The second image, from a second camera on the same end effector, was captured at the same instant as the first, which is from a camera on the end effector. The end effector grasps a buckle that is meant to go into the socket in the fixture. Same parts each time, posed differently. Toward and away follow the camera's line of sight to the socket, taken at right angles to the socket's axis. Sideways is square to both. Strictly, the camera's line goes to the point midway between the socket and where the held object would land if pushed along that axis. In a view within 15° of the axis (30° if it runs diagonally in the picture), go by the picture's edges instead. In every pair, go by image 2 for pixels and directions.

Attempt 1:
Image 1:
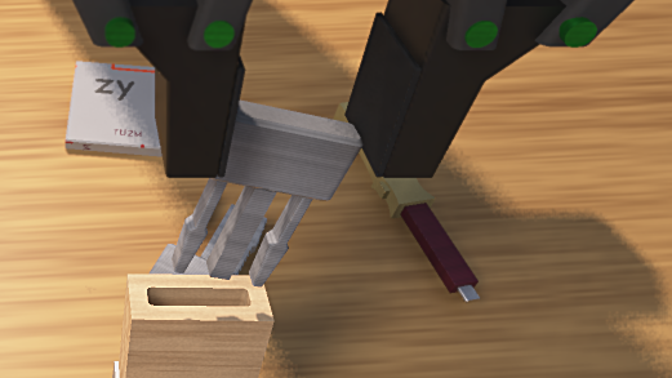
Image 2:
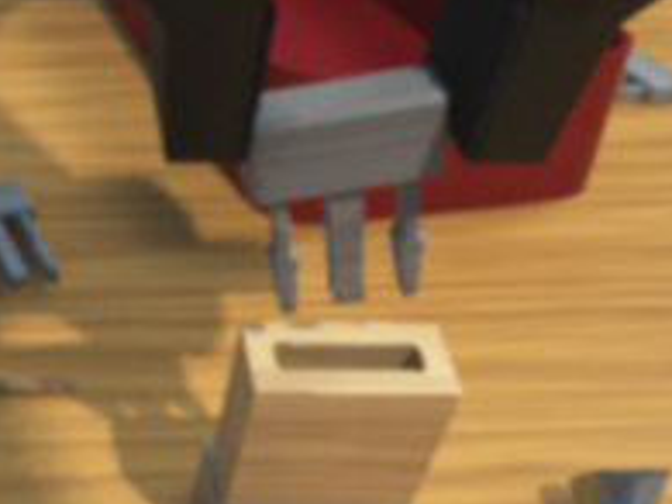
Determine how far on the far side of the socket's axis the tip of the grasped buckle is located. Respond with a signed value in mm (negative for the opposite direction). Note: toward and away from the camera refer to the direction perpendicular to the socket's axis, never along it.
+1.9

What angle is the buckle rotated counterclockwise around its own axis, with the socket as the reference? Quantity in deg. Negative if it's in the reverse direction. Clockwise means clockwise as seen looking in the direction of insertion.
+1

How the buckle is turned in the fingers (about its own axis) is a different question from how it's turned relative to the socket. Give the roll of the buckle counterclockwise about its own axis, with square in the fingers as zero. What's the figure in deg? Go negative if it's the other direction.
0

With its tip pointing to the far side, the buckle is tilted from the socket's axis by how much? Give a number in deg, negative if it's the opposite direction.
+8
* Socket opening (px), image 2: (348, 357)
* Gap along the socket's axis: 11.6 mm

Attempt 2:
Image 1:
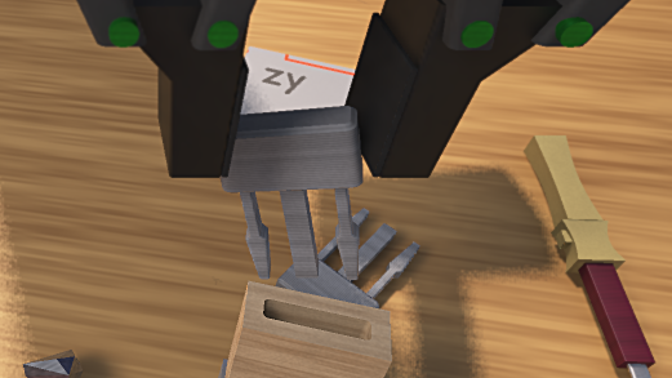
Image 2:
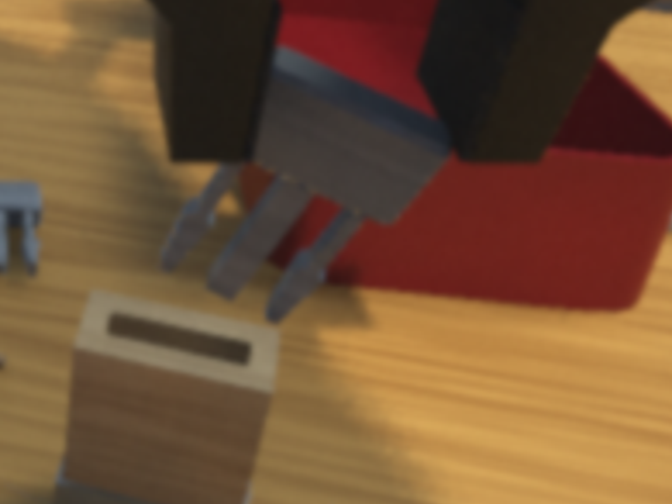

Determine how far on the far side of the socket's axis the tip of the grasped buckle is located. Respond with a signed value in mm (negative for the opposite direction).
-1.1

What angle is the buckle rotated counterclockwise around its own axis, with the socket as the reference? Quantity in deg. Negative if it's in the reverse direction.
0

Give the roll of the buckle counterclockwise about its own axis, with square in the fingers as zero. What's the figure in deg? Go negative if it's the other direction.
-18

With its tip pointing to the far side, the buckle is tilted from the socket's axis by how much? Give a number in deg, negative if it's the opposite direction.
+1
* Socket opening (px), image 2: (177, 338)
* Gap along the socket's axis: 14.1 mm

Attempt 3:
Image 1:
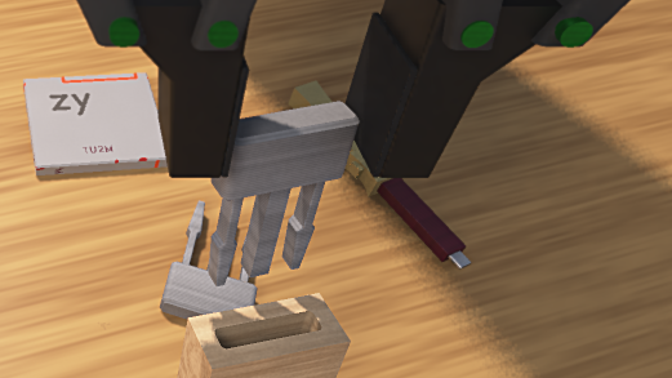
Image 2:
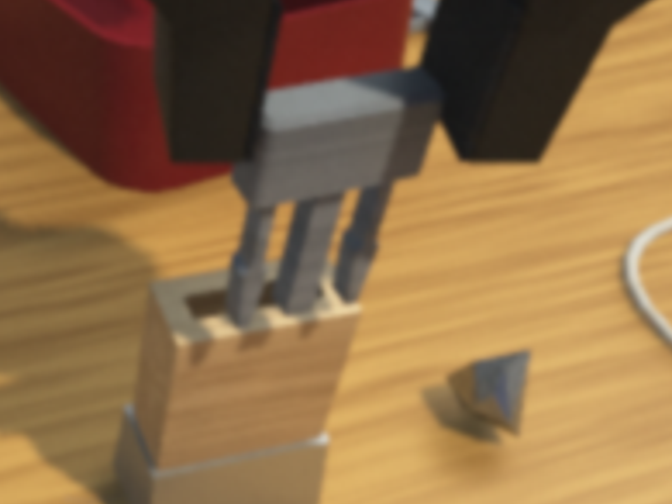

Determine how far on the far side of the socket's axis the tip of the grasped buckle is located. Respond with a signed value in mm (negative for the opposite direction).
-8.1

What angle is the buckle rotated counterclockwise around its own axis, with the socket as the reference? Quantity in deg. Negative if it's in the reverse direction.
+2

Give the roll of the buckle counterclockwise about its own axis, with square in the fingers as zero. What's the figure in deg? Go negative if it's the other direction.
+15

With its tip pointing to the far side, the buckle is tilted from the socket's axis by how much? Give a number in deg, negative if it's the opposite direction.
0
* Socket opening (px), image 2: (254, 296)
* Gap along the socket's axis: 8.5 mm

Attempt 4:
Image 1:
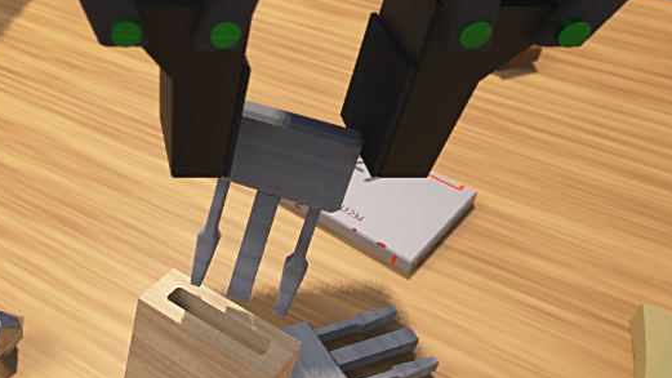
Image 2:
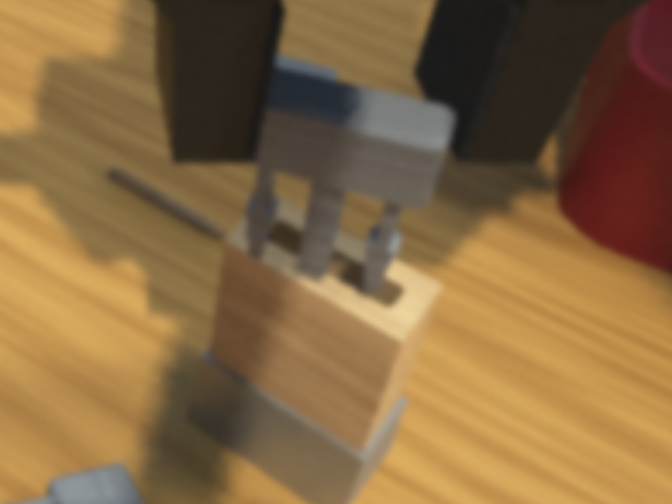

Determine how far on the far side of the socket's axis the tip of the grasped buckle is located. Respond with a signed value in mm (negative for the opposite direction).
-4.6

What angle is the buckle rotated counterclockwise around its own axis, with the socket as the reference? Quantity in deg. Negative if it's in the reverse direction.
+16

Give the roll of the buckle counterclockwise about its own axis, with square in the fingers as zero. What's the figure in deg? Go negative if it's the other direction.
-25

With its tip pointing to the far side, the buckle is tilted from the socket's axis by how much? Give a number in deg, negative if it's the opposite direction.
+8
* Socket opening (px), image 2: (331, 261)
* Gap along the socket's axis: 4.2 mm

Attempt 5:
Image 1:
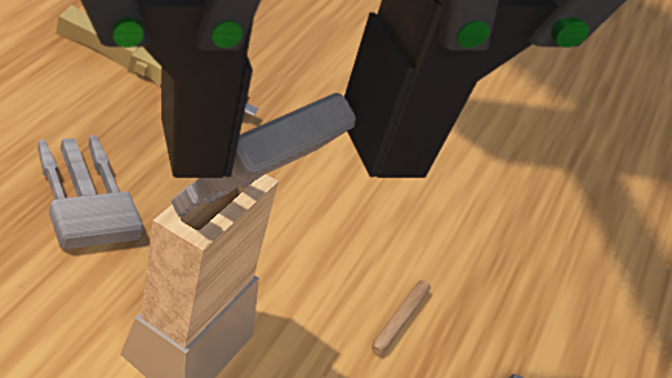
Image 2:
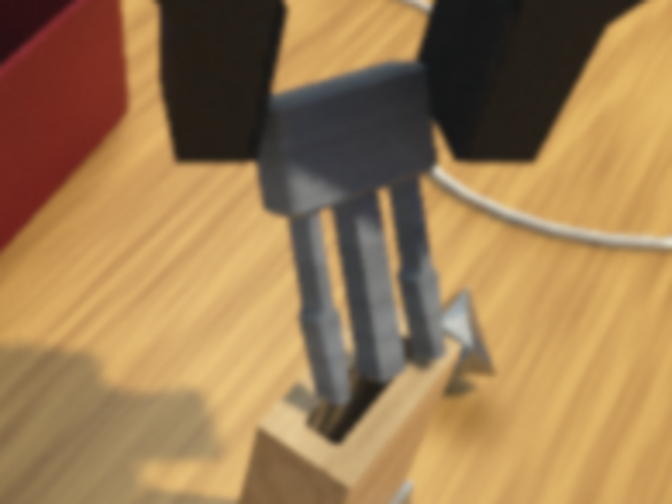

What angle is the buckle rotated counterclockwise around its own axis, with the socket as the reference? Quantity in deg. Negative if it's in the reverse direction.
-17

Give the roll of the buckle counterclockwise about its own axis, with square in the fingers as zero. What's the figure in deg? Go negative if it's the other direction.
+26

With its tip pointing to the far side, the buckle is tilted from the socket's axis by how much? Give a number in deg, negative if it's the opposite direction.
-23
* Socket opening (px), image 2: (363, 383)
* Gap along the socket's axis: 2.1 mm
